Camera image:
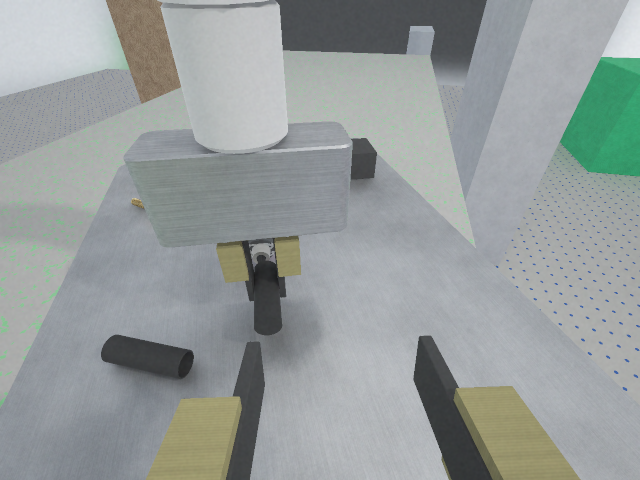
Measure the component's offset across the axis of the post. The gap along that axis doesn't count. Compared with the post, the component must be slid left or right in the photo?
Left

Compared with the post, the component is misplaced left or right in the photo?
Right

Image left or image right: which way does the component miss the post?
Image right

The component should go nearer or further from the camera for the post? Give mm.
Further, 2 mm.

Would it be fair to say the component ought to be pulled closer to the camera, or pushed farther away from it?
pushed

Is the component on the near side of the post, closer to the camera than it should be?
Yes

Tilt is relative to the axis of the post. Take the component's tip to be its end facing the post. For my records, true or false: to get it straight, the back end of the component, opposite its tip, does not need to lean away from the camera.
False

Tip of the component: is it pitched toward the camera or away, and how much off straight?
Away, 2°
